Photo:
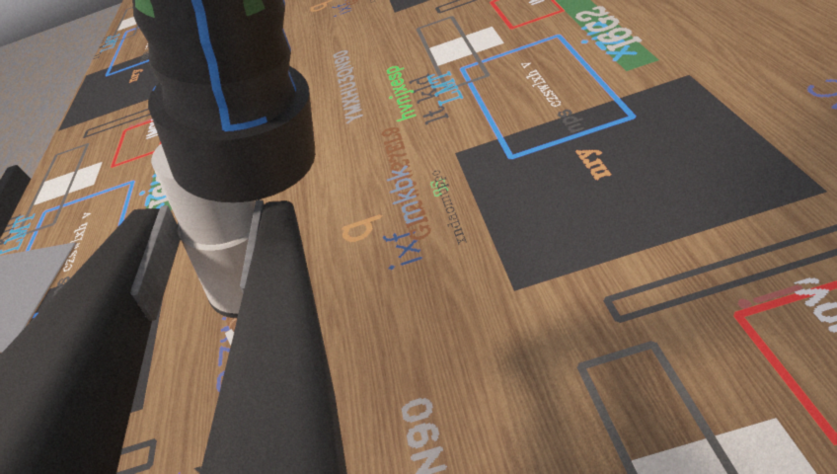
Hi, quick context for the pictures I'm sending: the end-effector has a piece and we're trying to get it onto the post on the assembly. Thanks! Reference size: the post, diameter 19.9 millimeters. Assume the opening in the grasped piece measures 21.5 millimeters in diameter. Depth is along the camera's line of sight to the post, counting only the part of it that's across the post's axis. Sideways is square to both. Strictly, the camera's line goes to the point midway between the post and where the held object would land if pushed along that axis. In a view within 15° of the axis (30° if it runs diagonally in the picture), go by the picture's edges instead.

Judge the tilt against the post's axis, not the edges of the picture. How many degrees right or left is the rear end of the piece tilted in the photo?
3° right.

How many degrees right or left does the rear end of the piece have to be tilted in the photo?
3° left.

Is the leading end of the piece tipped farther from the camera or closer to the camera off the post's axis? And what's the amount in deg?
2 degrees farther

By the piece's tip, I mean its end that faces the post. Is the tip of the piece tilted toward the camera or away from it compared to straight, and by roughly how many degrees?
Away from the camera, 2°

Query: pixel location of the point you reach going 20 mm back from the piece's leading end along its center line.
(225, 68)

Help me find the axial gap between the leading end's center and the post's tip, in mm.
5.8

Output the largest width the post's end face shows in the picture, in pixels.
91

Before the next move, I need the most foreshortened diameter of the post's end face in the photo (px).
49

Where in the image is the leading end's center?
(244, 156)

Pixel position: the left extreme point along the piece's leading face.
(171, 172)

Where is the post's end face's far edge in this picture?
(190, 129)

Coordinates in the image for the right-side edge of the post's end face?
(239, 140)

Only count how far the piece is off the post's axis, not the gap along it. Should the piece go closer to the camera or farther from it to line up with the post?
Farther

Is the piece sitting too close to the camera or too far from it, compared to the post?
Too close

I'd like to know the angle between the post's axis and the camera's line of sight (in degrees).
57

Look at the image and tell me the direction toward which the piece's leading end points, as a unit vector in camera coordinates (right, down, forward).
[-0.04, 0.68, 0.73]

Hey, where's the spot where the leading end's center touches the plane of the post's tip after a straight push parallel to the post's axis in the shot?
(251, 177)

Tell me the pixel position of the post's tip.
(196, 151)

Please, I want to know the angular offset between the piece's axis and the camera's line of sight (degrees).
53
